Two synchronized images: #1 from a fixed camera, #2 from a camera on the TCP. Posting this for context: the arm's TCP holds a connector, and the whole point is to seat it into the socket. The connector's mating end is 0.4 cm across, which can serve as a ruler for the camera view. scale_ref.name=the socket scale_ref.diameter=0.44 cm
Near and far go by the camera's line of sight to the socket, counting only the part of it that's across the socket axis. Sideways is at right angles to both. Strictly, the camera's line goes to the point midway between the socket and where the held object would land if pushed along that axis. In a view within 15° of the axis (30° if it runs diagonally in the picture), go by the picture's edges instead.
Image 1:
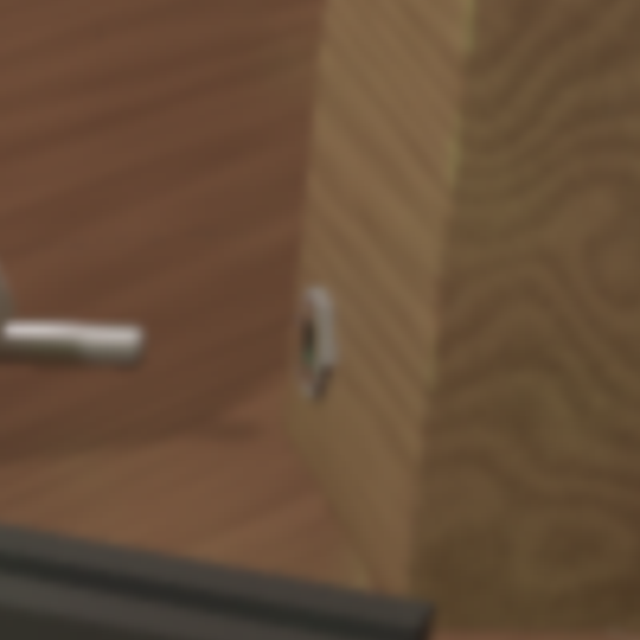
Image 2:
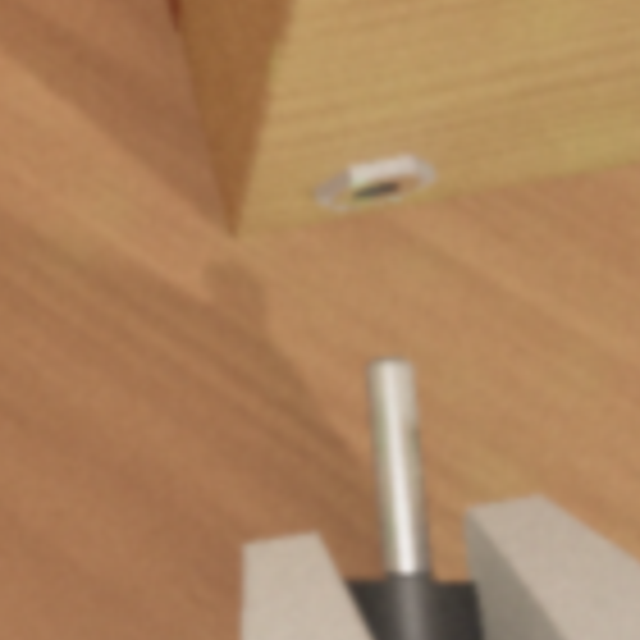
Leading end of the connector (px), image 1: (144, 348)
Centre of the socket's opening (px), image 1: (308, 343)
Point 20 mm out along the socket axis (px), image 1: (90, 343)
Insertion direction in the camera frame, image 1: [1.00, 0.00, 0.00]
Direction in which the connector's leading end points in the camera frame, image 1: [0.98, 0.05, -0.17]
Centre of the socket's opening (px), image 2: (376, 190)
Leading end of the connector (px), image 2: (387, 359)
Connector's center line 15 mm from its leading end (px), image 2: (404, 541)
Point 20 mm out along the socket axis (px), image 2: (442, 415)
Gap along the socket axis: 14.5 mm
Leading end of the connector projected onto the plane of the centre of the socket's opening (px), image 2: (342, 201)
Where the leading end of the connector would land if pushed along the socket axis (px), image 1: (300, 348)
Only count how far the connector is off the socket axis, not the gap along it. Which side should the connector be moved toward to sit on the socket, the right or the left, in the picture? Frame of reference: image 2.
right
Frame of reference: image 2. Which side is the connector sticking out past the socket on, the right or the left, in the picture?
left
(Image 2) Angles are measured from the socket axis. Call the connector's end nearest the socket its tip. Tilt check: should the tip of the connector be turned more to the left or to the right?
left
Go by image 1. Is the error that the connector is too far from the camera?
Yes
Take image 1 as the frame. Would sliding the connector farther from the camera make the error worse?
Yes
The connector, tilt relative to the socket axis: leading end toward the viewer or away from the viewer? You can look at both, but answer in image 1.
Toward
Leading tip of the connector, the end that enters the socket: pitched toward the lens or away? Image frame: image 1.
Toward the lens
